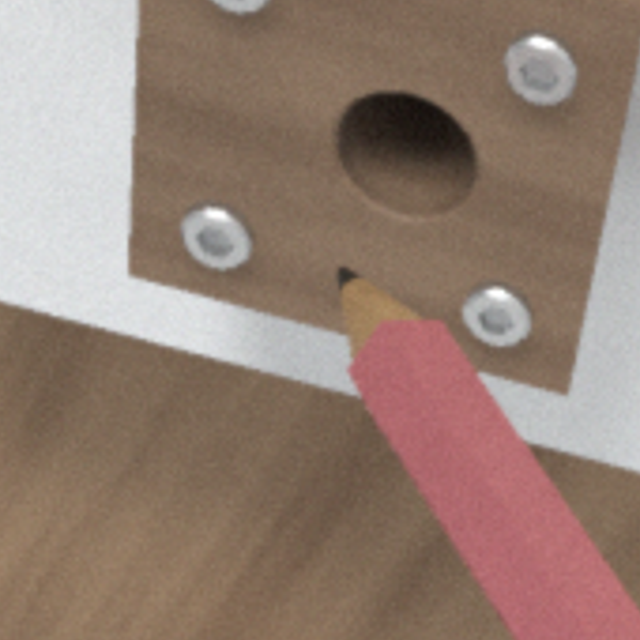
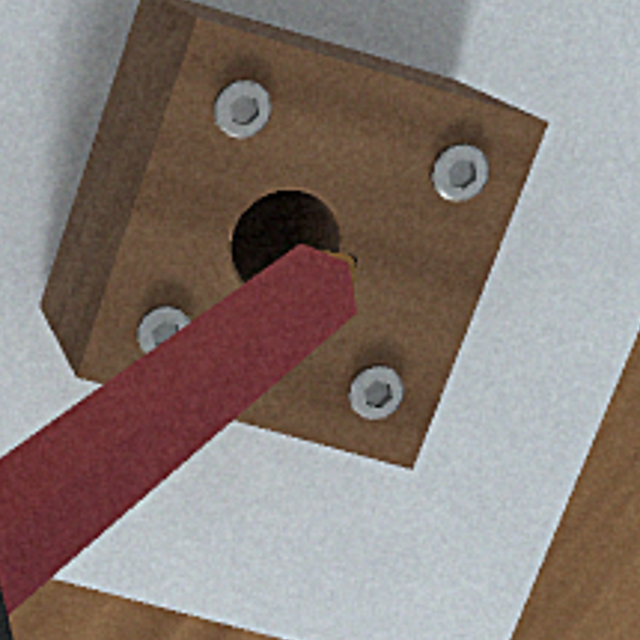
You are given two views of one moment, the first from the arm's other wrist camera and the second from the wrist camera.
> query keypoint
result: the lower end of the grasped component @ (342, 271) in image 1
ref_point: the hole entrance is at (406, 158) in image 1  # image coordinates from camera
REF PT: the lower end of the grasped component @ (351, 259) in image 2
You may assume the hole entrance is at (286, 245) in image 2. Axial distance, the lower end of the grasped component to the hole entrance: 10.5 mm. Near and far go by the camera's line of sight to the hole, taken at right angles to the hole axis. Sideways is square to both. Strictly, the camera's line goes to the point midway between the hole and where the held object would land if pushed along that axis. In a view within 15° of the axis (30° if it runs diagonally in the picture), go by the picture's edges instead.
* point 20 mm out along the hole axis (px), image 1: (350, 355)
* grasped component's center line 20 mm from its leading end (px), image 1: (463, 455)
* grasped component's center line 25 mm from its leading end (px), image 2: (246, 342)
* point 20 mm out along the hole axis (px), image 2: (352, 304)
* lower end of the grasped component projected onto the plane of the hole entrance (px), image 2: (317, 231)
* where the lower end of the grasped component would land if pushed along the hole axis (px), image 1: (371, 172)
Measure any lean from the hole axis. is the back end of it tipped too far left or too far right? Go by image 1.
right
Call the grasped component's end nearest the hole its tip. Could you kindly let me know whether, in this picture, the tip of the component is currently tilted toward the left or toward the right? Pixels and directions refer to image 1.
The tip is tilted toward the left.
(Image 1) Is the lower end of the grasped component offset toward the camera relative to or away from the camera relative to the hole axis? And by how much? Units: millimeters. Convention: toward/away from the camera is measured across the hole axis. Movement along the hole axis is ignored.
away, 1.9 mm
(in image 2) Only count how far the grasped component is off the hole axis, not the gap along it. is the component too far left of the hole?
no
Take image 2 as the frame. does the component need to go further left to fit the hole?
yes
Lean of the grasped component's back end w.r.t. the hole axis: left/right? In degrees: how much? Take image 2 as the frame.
left, 29.7°
